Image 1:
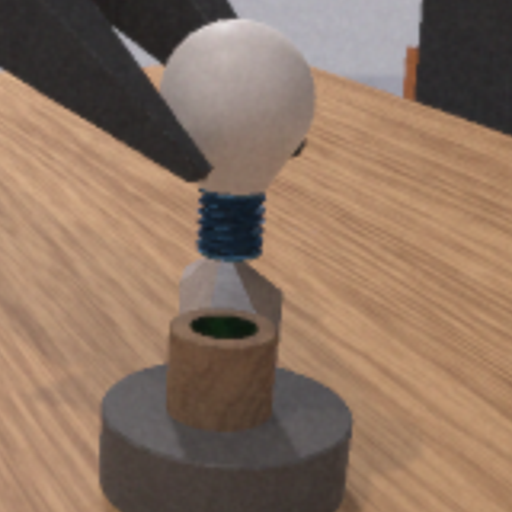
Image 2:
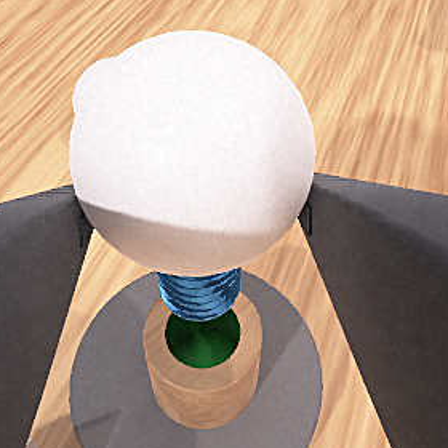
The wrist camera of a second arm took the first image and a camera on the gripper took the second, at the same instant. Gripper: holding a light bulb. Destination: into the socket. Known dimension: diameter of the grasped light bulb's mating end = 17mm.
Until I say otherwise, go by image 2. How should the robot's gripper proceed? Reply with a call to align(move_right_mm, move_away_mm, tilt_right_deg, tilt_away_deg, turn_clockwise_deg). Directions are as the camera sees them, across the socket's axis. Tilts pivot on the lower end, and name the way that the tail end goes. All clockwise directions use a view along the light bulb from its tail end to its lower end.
align(0.2, -0.1, 0, 0, 0)
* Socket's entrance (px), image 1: (224,326)
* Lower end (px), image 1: (229,252)
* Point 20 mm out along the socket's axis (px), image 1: (228,251)
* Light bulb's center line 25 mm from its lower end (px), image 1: (234,153)
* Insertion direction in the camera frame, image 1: [-0.02, 0.93, 0.36]
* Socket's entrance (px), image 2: (202,331)
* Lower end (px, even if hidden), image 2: (200,285)
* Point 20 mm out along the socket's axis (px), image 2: (200,284)
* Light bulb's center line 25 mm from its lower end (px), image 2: (196,208)
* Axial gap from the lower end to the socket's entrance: 19.7 mm
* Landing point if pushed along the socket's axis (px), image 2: (202,330)
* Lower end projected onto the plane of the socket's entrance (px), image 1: (224,326)
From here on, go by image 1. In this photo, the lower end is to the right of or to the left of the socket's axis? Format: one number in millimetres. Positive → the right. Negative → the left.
0.2
